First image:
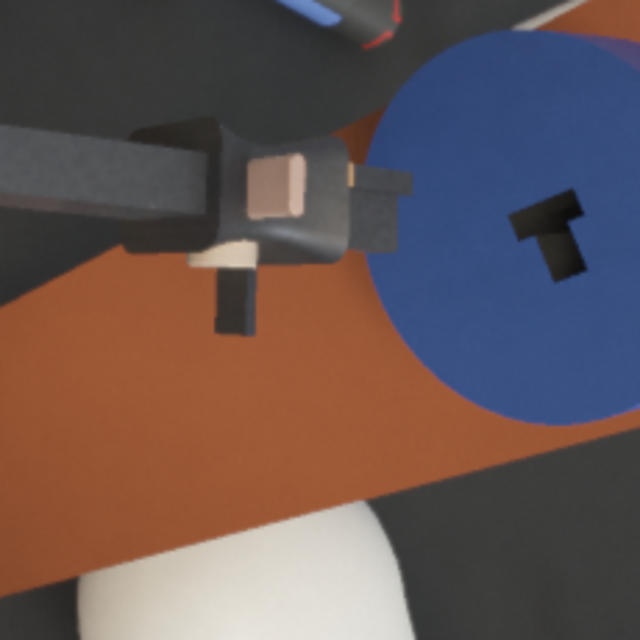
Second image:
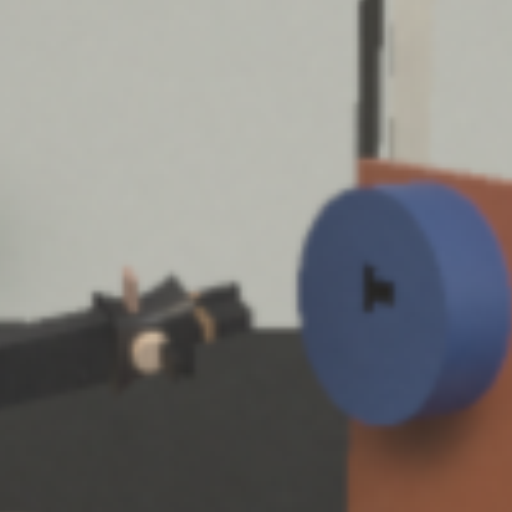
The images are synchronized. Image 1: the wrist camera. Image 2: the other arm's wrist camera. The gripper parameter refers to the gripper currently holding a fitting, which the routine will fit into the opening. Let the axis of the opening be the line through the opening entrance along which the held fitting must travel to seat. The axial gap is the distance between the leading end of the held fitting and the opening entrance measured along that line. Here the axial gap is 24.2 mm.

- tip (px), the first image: [386, 213]
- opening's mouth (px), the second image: [378, 291]
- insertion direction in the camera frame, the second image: [0.78, -0.03, 0.62]
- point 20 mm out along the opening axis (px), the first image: [443, 251]
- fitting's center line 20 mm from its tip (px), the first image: [207, 192]
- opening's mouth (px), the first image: [555, 238]
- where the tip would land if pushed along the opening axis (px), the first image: [526, 203]
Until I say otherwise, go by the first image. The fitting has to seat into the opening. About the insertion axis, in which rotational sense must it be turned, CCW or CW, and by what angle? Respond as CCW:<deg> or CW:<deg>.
CCW:18
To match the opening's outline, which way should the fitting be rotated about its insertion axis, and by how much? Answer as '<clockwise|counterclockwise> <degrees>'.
counterclockwise 18
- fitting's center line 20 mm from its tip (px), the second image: [128, 338]
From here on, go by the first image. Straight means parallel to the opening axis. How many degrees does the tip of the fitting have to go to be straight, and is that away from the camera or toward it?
11°, away from the camera
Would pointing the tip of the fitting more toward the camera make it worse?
Yes
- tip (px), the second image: [245, 310]
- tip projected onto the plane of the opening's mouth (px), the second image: [362, 295]
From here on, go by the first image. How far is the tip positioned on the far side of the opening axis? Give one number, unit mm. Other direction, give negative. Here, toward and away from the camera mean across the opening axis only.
2.6
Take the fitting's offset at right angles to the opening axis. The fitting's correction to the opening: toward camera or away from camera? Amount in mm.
Toward camera, 2.6 mm.
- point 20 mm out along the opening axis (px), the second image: [282, 303]
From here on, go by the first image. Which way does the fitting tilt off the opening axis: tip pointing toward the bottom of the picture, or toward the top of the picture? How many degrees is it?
9 degrees down
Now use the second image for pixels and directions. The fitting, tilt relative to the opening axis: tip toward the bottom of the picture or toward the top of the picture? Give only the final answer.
up
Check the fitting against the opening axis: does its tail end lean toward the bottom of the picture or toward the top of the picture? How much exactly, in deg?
6 degrees down
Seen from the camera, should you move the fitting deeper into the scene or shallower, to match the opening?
Shallower
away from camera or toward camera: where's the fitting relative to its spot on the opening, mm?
away from camera, 4.6 mm
